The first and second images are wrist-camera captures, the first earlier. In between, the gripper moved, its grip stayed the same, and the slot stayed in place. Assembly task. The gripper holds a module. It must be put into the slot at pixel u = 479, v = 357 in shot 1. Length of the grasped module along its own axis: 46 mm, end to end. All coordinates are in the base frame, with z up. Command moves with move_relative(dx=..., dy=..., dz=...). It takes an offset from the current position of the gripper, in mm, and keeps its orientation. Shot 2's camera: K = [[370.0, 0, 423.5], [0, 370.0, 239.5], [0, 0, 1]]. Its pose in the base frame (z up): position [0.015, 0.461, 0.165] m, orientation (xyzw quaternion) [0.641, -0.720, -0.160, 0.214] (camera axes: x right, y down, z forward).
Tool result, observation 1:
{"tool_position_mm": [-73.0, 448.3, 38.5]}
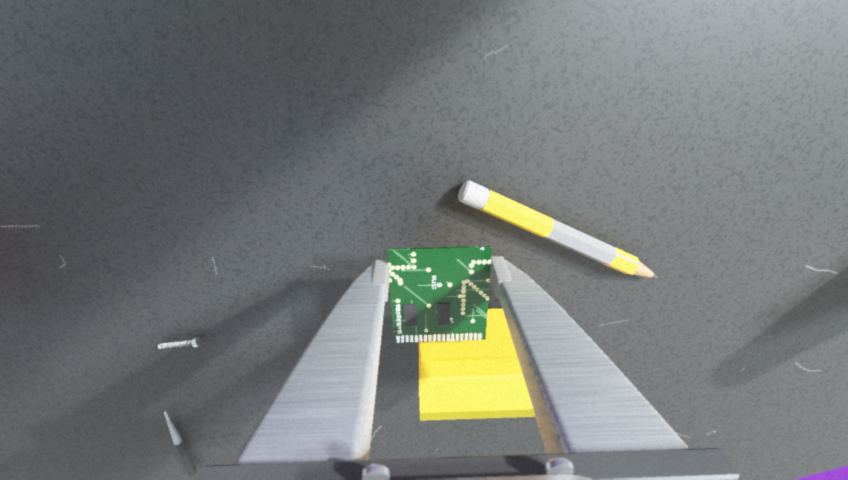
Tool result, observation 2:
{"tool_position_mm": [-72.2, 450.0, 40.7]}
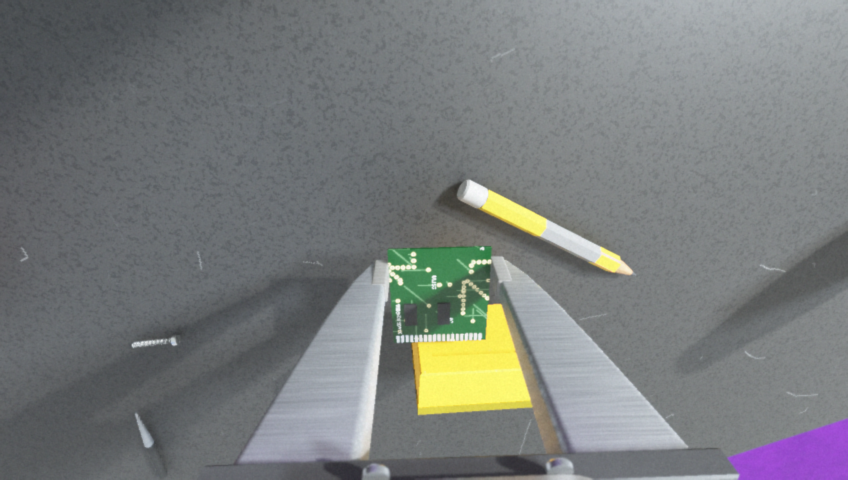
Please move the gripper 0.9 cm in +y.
move_relative(dx=0.0, dy=9.0, dz=0.0)
